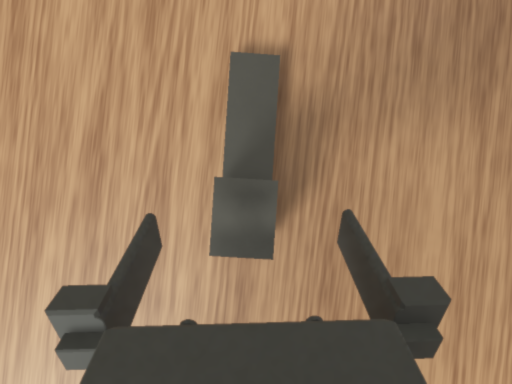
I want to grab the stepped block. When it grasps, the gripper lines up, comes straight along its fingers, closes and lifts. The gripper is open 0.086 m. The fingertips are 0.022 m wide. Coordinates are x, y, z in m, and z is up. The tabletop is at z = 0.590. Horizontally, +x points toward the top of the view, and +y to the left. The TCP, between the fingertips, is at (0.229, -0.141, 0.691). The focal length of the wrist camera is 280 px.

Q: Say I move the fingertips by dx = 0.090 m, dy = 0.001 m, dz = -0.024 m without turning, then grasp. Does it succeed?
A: No.

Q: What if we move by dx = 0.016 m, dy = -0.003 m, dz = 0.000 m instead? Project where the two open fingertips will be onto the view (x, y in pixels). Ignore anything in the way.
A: (166, 197) and (345, 194)

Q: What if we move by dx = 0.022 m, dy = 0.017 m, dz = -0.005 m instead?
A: (128, 186) and (302, 183)

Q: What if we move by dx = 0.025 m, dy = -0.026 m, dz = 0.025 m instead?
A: (205, 176) and (423, 172)

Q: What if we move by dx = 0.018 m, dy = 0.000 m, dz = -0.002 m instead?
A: (160, 193) and (338, 190)

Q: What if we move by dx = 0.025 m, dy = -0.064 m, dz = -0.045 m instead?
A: (282, 182) and (414, 180)

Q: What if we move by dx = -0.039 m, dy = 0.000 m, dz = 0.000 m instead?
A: (159, 314) and (339, 309)

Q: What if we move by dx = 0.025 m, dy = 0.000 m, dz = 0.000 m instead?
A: (159, 178) and (339, 175)

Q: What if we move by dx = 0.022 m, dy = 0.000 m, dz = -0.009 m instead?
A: (165, 185) and (333, 182)
